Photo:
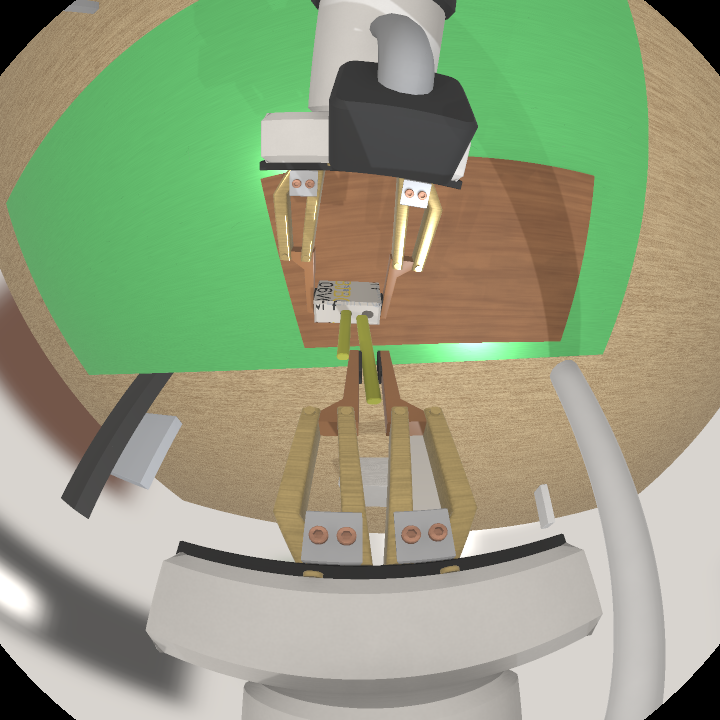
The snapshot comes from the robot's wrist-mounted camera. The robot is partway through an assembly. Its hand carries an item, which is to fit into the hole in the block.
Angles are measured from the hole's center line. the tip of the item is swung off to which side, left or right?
left

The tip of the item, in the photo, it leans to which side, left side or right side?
left

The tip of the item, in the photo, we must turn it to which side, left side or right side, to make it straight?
right

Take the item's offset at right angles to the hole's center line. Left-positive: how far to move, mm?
-4.0 mm

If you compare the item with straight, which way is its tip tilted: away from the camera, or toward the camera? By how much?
Toward the camera, 6 degrees

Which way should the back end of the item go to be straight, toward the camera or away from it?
Toward the camera, by 6°.

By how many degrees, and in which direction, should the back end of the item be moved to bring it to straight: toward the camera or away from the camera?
6°, toward the camera

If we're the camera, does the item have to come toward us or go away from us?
away from us
